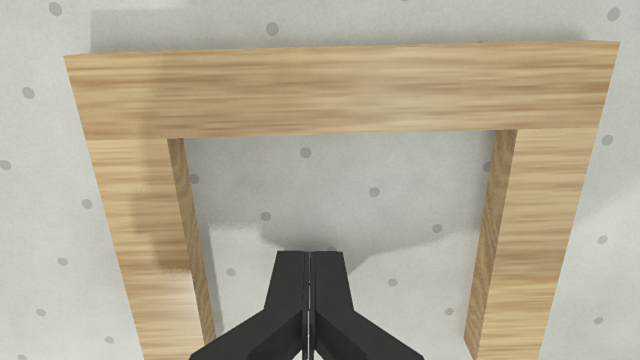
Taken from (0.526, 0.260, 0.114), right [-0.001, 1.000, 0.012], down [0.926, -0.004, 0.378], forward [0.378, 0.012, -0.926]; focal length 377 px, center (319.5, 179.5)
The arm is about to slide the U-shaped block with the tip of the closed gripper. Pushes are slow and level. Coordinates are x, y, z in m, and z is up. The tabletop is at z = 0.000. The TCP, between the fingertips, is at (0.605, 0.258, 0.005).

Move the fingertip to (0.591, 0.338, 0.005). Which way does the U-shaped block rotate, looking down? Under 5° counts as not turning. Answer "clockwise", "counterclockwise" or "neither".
counterclockwise

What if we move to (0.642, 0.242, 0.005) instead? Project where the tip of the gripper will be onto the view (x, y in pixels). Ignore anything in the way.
(270, 353)

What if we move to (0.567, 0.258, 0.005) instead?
(308, 170)
